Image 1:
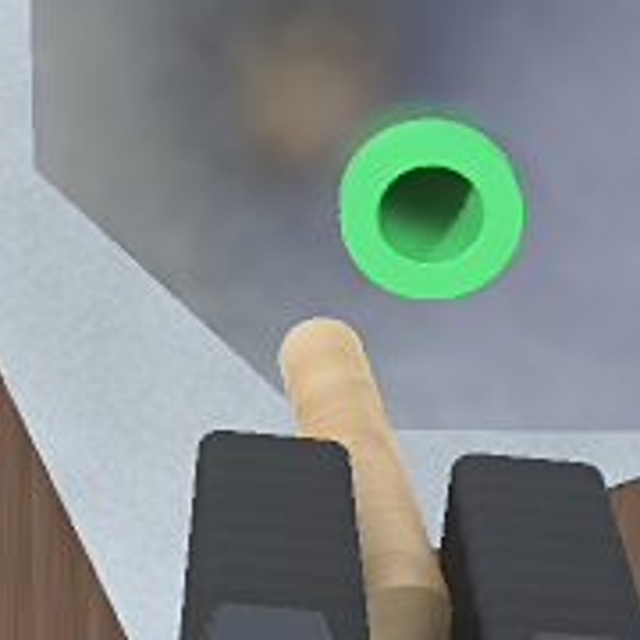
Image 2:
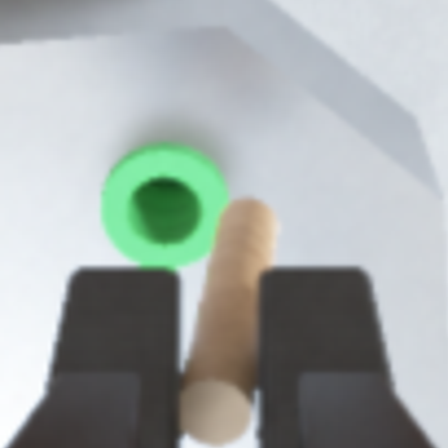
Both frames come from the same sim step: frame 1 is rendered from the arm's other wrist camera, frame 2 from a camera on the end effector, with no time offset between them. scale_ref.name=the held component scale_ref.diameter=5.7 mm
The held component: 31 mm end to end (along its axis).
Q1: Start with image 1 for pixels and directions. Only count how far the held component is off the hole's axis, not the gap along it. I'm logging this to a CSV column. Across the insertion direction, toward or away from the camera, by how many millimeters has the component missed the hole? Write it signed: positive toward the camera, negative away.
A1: -2.6
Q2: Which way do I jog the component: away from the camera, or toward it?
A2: toward
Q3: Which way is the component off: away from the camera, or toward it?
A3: away
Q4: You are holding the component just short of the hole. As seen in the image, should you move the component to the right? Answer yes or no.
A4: Yes
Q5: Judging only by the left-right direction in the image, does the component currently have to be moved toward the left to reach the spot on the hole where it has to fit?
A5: No
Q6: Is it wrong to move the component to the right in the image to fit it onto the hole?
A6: No
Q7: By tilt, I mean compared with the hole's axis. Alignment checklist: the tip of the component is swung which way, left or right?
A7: left
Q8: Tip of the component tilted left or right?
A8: Left
